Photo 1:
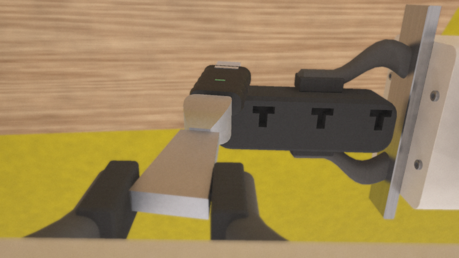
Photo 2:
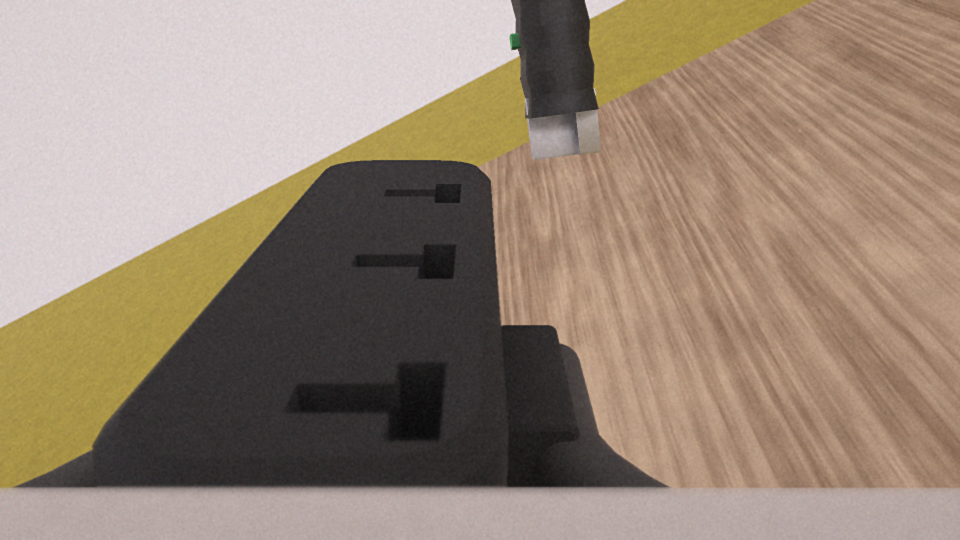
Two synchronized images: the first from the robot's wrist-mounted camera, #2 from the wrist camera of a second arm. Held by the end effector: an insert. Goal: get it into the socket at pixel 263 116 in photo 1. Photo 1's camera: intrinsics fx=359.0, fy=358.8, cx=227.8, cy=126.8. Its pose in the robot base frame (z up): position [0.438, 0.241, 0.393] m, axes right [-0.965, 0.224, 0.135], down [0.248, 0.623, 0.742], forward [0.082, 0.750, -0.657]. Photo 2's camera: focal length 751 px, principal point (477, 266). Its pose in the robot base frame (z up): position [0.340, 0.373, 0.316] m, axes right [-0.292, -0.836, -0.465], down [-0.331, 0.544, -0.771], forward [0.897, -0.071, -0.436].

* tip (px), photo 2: (564, 155)

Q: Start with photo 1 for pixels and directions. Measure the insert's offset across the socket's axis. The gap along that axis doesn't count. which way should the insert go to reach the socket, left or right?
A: right

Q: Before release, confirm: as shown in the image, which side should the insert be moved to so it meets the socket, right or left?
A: Right
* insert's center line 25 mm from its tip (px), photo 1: (219, 93)
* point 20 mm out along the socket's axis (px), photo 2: (418, 36)
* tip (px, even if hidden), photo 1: (229, 72)
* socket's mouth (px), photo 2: (422, 192)

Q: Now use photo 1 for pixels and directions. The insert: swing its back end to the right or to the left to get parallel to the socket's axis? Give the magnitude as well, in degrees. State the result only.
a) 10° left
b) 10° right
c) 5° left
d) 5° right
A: b

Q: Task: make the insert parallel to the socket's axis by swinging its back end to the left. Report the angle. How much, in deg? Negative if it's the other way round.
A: -10
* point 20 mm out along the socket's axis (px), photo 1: (268, 132)

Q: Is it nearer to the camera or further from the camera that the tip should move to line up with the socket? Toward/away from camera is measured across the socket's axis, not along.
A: further

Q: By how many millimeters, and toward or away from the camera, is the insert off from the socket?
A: 24 mm toward the camera.
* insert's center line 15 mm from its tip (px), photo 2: (553, 55)
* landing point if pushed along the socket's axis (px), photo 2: (564, 166)

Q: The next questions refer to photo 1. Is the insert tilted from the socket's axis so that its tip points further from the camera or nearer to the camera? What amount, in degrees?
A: nearer, 5°

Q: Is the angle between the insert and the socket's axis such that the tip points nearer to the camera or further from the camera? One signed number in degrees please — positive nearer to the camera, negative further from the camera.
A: 5
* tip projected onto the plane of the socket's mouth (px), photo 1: (229, 71)

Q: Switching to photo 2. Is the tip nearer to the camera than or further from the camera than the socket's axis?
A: further

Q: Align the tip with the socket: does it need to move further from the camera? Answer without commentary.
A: no

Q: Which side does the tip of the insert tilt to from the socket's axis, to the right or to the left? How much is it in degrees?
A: right, 8°
